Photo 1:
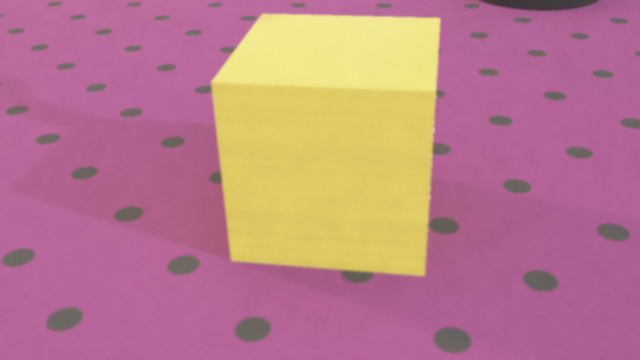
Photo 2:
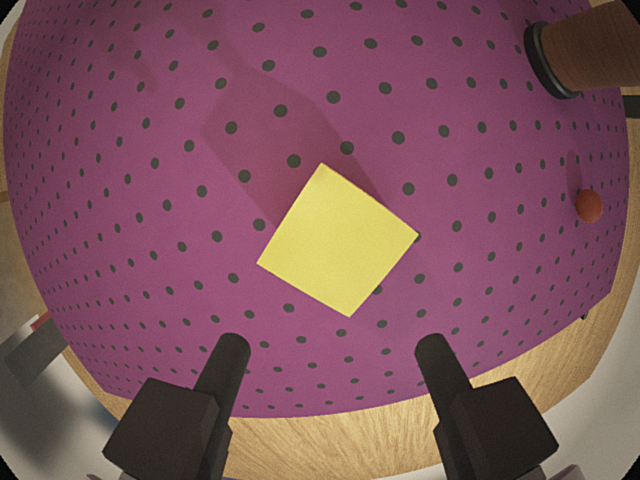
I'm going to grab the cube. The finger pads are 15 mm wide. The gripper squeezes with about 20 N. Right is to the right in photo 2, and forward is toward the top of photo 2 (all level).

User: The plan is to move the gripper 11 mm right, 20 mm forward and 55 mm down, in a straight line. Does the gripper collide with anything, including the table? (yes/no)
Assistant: yes
